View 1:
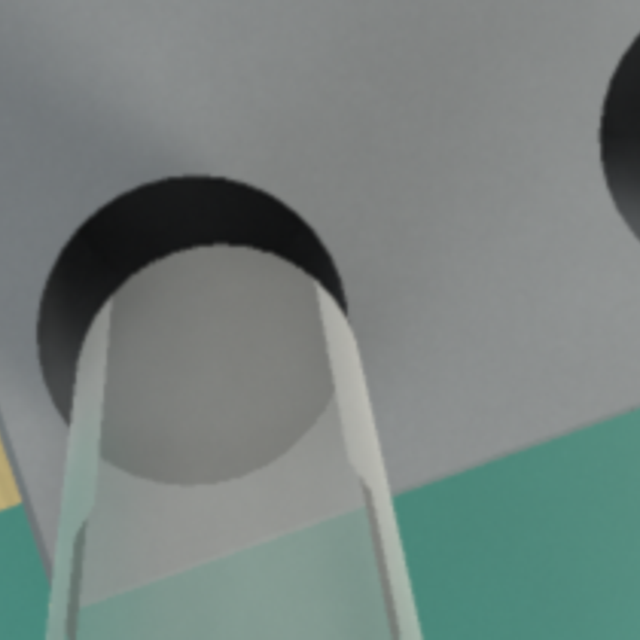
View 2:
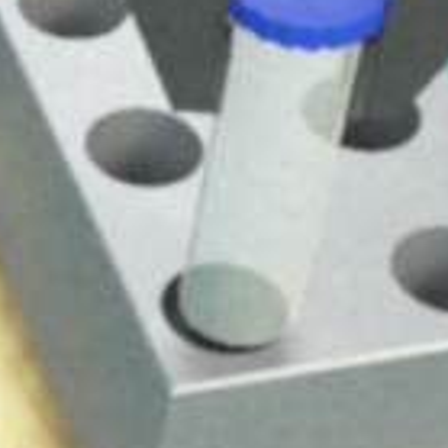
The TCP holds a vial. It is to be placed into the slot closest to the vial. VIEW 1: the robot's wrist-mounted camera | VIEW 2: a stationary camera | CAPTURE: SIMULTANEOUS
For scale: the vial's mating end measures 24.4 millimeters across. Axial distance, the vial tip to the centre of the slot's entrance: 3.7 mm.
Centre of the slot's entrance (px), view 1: [193, 330]
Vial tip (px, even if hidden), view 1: [219, 383]
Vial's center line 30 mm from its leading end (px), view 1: [229, 585]
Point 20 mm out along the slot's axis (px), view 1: [195, 444]
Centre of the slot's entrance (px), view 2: [224, 308]
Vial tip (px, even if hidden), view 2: [237, 306]
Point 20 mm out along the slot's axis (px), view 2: [238, 241]
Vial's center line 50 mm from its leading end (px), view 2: [274, 132]
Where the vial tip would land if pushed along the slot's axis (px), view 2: [235, 318]
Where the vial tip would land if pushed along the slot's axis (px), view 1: [218, 363]

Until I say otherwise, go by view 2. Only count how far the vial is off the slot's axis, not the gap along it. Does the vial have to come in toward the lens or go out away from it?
out

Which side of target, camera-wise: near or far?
Near.
